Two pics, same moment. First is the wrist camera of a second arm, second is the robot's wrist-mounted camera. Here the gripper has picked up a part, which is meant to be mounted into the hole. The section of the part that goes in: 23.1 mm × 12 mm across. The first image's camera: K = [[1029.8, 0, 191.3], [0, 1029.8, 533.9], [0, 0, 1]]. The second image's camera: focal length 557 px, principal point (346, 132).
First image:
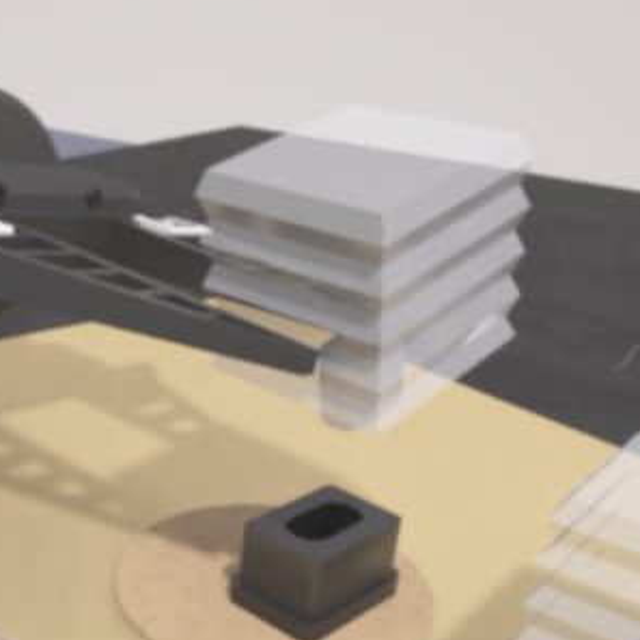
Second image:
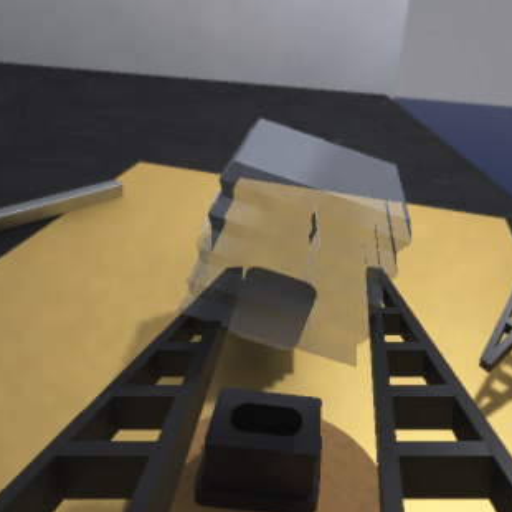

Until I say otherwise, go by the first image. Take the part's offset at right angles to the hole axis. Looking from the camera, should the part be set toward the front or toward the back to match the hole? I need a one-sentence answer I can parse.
It should be set toward the front.
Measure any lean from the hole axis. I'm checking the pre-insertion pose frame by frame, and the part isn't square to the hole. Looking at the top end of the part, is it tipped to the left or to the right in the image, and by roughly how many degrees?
To the left, about 7.1°
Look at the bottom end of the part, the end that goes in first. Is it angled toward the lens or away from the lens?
away
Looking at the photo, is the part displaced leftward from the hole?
No
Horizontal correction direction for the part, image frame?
left
